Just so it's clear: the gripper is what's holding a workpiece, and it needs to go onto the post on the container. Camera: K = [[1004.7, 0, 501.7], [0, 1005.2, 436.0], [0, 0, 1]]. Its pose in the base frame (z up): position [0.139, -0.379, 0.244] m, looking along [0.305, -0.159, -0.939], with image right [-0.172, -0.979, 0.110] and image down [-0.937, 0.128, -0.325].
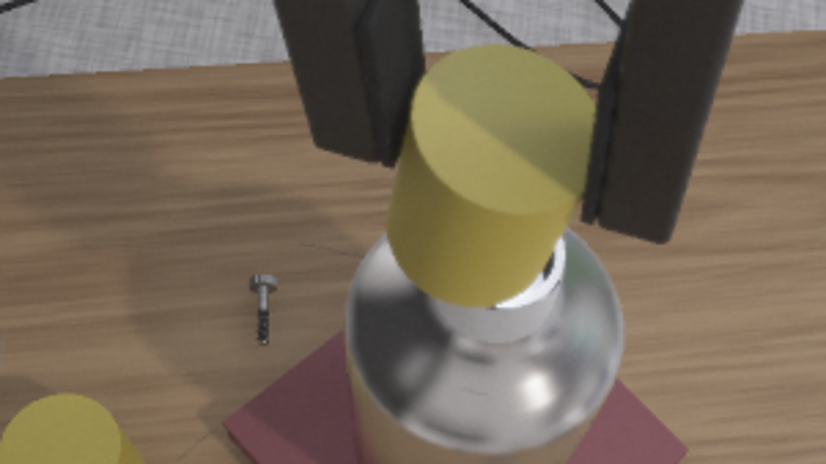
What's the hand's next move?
Swing the workpiece's rear end 7° left, pivoting on its bottom. Move the workpiece 5.7 mm right and 1.8 mm farther from the camera. Then push it straight on.

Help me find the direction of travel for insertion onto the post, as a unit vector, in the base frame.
[0.00, 0.00, -1.00]

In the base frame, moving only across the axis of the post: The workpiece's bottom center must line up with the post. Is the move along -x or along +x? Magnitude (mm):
-x, 0.2 mm

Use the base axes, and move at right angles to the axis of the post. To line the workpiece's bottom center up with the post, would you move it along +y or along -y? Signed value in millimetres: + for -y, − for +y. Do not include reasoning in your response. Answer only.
6.0

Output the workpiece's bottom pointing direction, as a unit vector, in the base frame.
[0.03, 0.11, -0.99]

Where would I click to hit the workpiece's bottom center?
(468, 233)

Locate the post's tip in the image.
(502, 250)

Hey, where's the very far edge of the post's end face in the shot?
(512, 196)

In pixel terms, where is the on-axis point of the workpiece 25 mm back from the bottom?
(505, 137)

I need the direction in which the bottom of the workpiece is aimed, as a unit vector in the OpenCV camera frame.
[-0.23, 0.31, 0.92]

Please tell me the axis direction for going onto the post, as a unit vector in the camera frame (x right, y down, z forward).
[-0.11, 0.33, 0.94]

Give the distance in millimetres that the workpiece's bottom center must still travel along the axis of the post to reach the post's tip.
6.0 mm

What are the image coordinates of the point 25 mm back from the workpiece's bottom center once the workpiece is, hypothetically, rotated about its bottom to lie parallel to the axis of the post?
(483, 134)

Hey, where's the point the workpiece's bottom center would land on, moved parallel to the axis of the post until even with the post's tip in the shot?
(465, 252)
